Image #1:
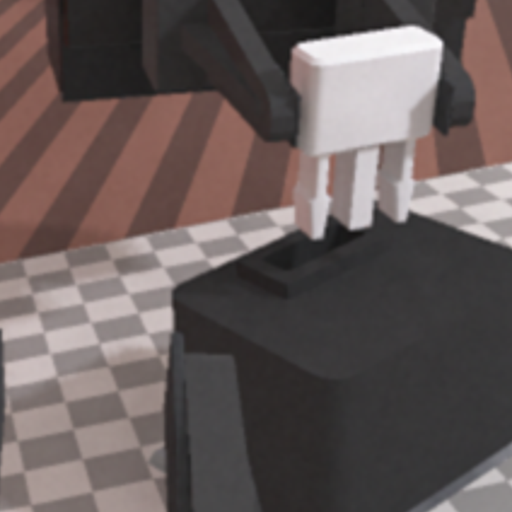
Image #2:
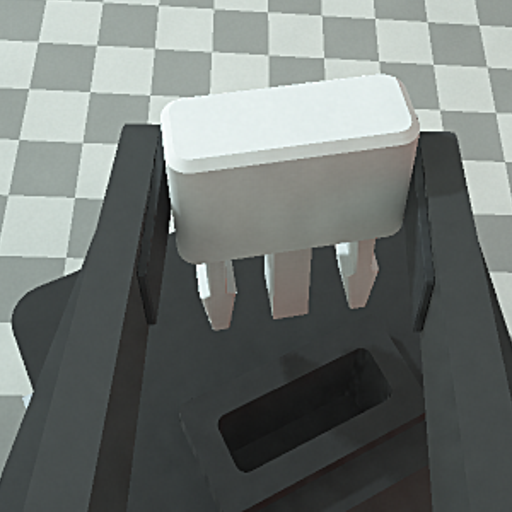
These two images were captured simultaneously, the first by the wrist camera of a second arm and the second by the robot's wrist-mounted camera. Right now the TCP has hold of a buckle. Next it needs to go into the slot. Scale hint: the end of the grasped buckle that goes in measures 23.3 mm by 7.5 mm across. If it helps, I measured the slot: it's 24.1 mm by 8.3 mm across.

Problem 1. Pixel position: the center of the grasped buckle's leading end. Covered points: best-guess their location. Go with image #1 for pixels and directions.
(350, 221)
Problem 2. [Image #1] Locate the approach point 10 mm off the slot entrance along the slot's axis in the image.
(314, 203)
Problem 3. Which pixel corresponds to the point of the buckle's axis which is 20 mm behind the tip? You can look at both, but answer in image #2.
(287, 208)
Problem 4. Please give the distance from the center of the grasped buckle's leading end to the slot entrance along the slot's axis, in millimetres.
11
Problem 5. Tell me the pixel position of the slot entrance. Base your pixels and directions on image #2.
(306, 407)
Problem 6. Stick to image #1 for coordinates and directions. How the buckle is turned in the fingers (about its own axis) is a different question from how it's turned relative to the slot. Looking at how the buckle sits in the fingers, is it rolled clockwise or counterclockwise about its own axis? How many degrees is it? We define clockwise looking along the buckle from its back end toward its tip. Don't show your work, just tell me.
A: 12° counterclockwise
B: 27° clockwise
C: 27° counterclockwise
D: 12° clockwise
A
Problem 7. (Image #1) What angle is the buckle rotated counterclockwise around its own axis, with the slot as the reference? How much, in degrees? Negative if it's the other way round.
-18
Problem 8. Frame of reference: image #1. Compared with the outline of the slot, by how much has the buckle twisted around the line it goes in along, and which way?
Clockwise, 18°.
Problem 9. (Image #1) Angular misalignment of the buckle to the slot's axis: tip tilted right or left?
Left
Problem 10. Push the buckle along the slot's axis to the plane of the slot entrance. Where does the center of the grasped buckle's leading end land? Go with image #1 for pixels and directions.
(349, 267)
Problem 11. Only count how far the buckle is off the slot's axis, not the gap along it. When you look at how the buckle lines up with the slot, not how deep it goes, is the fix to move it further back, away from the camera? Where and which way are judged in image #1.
Yes
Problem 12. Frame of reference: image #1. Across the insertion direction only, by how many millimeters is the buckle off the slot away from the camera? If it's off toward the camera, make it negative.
-10 mm
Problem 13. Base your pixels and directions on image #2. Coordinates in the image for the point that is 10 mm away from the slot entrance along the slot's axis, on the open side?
(313, 378)
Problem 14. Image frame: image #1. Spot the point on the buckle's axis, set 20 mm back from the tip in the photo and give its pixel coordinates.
(359, 128)
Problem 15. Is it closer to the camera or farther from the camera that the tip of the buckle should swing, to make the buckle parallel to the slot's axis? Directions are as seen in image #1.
Closer
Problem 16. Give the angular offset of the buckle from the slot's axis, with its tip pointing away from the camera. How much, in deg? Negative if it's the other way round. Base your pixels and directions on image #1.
2
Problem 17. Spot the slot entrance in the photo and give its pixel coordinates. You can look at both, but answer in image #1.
(314, 245)
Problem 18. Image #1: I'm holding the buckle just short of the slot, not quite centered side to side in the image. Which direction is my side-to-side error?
Rightward.
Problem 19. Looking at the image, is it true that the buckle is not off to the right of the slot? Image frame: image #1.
No
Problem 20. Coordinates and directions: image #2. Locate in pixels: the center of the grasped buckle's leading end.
(285, 294)
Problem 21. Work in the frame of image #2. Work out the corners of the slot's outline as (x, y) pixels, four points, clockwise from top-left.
(213, 419), (365, 344), (396, 395), (240, 476)
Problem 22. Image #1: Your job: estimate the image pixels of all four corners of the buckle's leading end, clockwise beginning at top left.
(294, 222), (386, 204), (406, 220), (312, 239)
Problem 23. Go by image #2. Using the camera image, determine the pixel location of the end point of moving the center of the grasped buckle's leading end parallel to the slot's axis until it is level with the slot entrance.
(280, 327)
